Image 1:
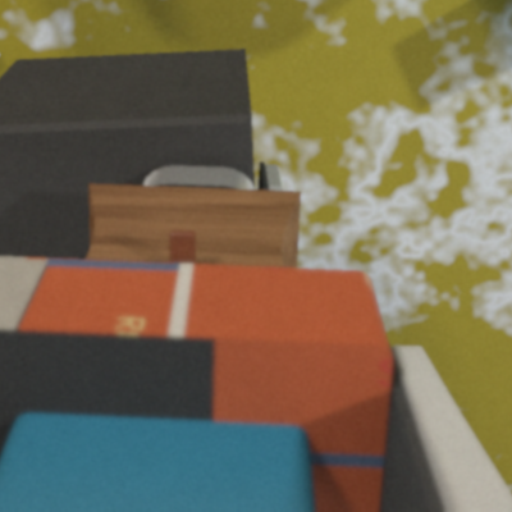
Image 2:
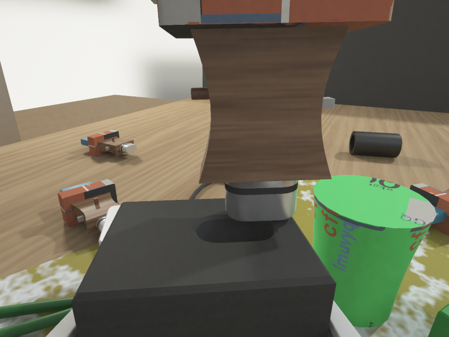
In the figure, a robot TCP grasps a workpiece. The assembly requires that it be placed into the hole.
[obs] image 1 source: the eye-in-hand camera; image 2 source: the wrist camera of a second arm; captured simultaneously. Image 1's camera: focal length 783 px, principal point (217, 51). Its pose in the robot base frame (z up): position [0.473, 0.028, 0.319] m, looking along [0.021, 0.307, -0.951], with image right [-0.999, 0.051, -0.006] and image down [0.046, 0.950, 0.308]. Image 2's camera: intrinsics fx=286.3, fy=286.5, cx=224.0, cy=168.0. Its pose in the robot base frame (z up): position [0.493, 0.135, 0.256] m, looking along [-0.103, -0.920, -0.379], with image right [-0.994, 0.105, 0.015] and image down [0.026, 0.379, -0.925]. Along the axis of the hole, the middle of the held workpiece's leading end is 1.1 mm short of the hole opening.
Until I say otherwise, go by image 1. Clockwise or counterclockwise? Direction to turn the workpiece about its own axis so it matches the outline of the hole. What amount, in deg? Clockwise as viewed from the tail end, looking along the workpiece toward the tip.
Counterclockwise, 4°
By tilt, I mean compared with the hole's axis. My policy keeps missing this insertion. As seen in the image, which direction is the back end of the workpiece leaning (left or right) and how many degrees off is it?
Left, 2 degrees
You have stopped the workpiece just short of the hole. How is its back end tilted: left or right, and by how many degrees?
Left, 2°
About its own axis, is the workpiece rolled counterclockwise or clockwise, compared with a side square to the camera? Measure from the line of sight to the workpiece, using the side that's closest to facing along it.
Counterclockwise
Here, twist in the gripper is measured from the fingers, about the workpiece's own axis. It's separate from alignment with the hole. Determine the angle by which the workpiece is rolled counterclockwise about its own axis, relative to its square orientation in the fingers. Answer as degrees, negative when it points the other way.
0
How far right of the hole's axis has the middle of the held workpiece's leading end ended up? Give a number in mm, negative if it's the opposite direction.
+5
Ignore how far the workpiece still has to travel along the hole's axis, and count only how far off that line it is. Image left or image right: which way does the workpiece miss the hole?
Image right
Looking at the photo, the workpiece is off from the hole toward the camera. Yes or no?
Yes
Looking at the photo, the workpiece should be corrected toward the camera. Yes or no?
No
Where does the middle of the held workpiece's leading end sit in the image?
(198, 194)
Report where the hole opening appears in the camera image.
(156, 220)
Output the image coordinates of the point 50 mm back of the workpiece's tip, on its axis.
(157, 485)
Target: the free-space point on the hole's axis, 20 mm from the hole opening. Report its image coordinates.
(141, 302)
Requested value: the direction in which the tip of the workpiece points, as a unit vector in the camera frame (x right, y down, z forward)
[0.04, -0.26, 0.96]
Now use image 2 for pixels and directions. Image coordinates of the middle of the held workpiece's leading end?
(260, 211)
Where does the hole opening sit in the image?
(235, 226)
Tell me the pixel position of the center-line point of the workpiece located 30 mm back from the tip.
(263, 71)
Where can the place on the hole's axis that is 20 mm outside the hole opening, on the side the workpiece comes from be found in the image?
(237, 133)
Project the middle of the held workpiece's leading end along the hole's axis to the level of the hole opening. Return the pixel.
(260, 215)
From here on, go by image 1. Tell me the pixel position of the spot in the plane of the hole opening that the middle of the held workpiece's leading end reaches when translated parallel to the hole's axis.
(199, 191)
